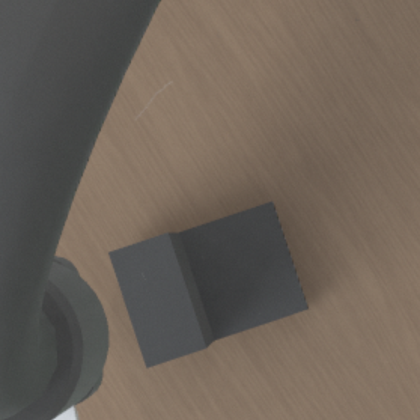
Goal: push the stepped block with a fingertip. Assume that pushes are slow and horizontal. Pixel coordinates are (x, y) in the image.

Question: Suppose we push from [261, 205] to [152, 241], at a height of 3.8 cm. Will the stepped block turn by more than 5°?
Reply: Yes

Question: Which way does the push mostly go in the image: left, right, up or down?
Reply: left
